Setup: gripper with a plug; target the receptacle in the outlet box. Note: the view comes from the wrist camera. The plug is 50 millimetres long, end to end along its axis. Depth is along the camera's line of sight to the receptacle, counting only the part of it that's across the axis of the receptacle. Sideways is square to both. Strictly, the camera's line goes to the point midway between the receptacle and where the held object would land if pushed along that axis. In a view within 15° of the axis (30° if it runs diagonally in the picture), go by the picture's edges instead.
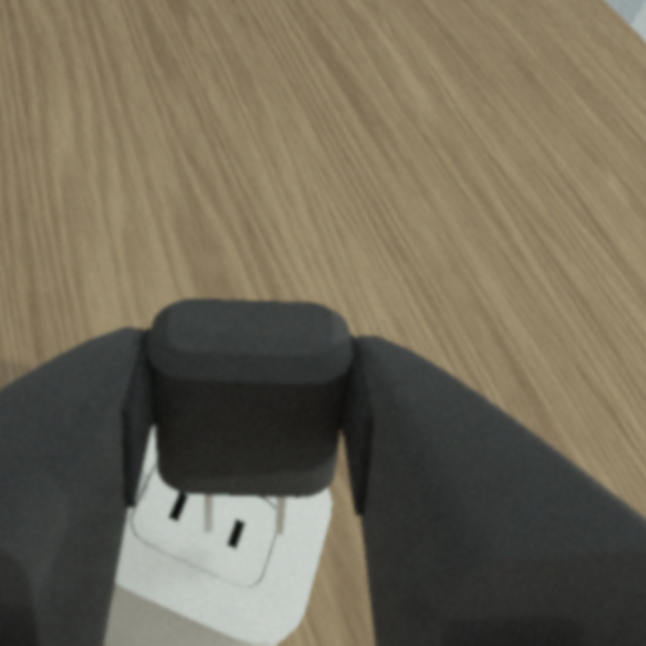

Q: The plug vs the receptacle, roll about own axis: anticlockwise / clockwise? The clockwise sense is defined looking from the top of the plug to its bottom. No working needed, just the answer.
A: Anticlockwise

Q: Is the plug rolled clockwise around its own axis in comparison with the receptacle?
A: No

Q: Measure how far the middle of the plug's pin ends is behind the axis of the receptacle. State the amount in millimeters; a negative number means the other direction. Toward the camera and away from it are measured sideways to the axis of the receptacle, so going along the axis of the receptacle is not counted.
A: -4.9

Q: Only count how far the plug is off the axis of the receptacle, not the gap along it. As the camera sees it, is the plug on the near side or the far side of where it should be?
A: the near side
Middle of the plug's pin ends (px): (244, 521)
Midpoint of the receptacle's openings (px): (207, 520)
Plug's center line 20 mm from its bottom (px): (246, 454)
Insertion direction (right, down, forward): [-0.37, 0.75, 0.55]
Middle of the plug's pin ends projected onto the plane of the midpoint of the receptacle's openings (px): (218, 553)
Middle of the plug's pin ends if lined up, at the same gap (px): (232, 486)
